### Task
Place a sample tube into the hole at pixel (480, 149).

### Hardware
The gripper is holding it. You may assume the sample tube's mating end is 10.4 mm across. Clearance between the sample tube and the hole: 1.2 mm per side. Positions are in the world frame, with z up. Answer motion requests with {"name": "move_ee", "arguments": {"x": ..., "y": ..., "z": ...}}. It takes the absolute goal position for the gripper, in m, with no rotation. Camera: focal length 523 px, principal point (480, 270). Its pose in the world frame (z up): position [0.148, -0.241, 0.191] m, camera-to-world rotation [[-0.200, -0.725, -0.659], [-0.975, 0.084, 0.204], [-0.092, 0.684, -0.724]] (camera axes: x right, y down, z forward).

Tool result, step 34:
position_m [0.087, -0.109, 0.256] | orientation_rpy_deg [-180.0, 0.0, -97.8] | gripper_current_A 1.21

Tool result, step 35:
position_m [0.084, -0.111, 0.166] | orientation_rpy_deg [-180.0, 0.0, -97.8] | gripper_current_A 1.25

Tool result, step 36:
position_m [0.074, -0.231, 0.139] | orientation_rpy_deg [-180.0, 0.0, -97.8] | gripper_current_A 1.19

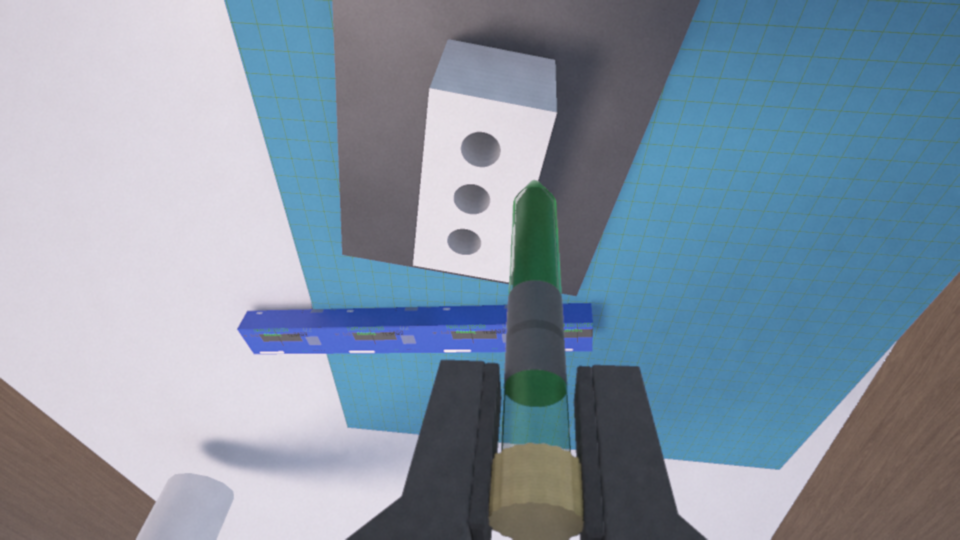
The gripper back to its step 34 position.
{"name": "move_ee", "arguments": {"x": 0.087, "y": -0.109, "z": 0.256}}
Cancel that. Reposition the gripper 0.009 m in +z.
{"name": "move_ee", "arguments": {"x": 0.074, "y": -0.231, "z": 0.148}}
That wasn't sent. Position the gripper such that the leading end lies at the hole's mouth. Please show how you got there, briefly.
Now at [0.074, -0.231, 0.139]
Move by [-0.008, 0.019, -0.035]
x: 0.074 - 0.008 = 0.066
y: -0.231 + 0.019 = -0.212
z: 0.139 - 0.035 = 0.104
So: {"name": "move_ee", "arguments": {"x": 0.066, "y": -0.212, "z": 0.104}}
